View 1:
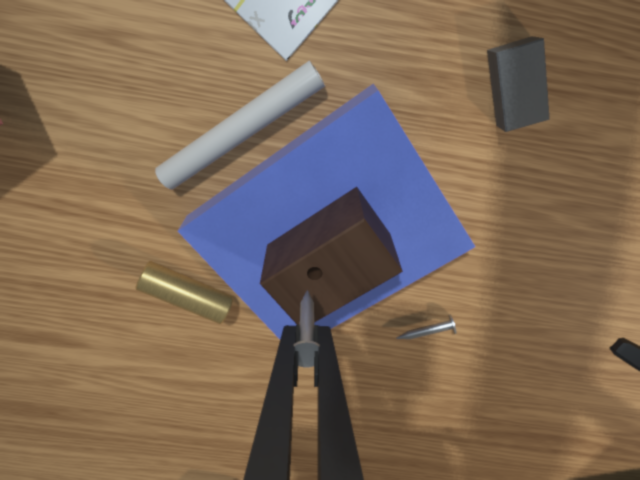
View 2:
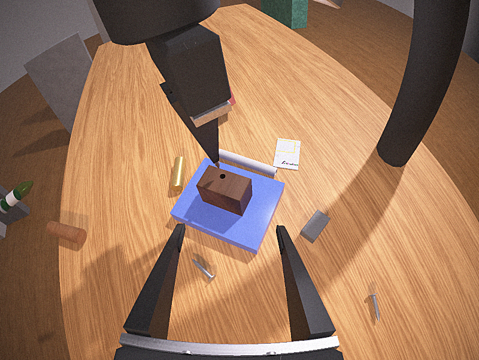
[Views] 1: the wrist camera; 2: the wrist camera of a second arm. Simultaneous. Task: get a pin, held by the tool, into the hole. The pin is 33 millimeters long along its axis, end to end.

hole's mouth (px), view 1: (314, 273)
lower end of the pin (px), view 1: (307, 291)
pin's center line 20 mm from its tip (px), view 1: (306, 327)
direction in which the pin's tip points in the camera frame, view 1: [-0.01, -0.54, 0.84]
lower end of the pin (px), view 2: (219, 168)
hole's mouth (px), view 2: (222, 176)
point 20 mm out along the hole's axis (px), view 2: (219, 165)
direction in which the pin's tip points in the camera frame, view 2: [0.16, 0.50, 0.85]
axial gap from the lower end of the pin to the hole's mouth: 12.0 mm
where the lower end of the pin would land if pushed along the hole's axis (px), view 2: (220, 174)
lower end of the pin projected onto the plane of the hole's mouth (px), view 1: (307, 274)

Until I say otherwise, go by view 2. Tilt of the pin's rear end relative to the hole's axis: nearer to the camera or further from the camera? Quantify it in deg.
nearer, 2 degrees

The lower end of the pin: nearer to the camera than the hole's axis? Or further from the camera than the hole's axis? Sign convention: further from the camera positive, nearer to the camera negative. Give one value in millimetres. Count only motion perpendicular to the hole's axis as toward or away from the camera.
2.5

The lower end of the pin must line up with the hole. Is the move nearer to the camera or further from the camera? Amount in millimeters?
nearer, 2.5 mm

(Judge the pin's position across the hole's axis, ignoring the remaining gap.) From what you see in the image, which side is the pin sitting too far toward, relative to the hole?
The left

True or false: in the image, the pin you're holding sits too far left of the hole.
True

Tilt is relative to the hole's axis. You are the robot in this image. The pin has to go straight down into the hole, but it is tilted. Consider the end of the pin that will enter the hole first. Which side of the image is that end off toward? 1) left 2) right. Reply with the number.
2

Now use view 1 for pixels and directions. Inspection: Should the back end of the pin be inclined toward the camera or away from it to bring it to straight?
The back end should be inclined 5° toward the camera.
